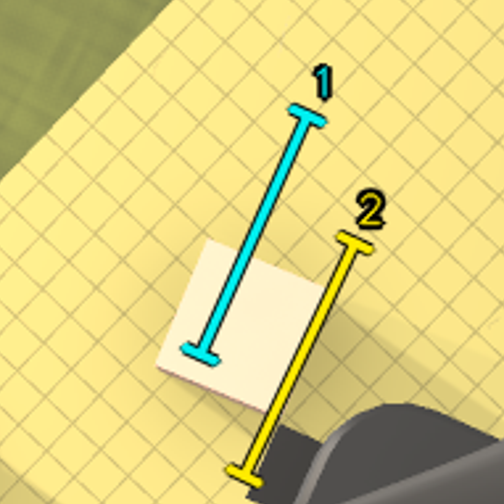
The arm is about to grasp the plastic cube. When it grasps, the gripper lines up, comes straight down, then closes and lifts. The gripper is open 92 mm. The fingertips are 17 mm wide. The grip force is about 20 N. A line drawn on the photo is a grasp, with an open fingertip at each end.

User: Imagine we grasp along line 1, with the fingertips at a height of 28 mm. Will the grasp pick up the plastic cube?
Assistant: No
